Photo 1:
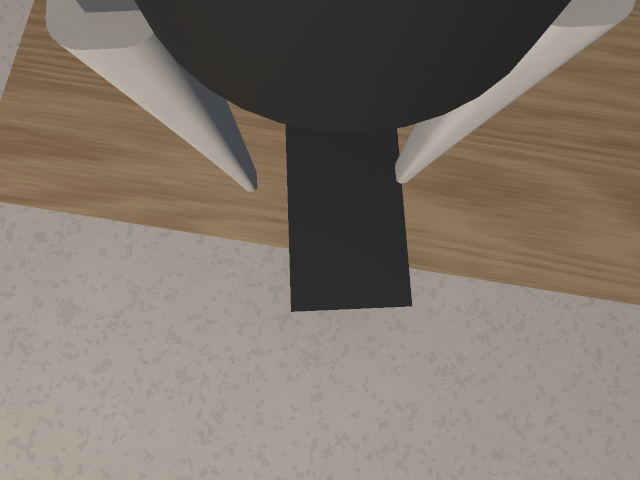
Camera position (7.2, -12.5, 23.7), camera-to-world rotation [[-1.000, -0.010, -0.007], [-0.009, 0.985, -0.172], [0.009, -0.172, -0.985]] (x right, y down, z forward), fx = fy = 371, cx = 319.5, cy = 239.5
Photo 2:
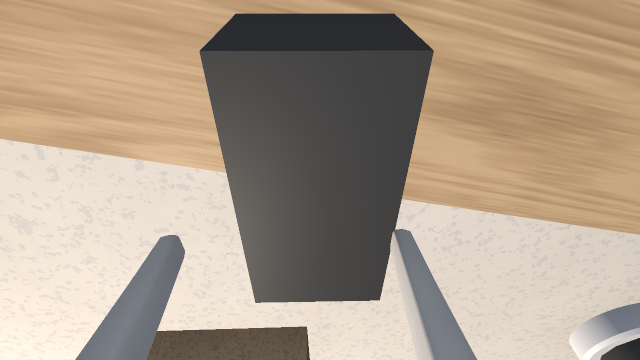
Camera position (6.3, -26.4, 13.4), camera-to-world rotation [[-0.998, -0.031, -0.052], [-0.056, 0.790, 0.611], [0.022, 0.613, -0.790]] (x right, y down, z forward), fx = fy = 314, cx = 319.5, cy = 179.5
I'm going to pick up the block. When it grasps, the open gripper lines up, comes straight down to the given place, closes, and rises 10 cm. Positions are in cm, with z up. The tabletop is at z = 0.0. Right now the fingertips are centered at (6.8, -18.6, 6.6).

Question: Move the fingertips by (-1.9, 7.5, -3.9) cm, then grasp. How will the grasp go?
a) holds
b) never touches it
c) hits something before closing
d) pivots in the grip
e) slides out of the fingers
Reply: b

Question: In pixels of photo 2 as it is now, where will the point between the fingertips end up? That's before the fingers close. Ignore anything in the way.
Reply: (325, 278)

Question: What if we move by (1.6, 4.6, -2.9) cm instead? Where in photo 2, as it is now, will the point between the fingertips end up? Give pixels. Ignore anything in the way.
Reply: (257, 258)

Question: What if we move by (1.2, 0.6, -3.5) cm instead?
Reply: (262, 185)
